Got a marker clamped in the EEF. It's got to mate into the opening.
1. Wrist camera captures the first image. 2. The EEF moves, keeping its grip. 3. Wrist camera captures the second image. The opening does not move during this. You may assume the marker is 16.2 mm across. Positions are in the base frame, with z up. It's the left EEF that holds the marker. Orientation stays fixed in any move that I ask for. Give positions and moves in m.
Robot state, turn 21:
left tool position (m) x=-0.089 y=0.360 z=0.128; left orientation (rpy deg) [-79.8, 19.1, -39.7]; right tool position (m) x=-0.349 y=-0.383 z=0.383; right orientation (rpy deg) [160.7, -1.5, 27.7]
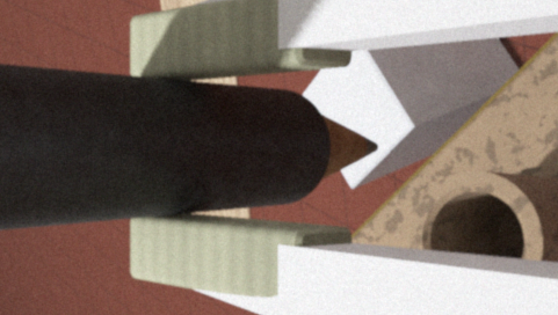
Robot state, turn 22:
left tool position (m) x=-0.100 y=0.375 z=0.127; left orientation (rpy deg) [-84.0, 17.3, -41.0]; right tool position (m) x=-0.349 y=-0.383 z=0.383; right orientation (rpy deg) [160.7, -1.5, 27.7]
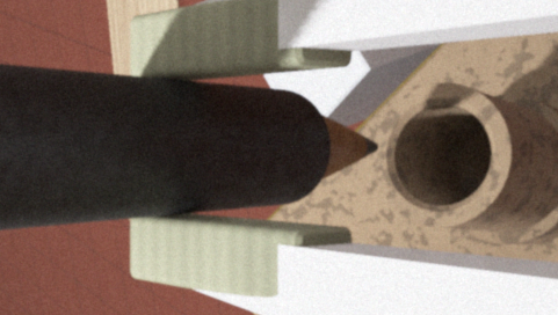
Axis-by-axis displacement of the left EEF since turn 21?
x=-0.011 y=0.015 z=-0.001
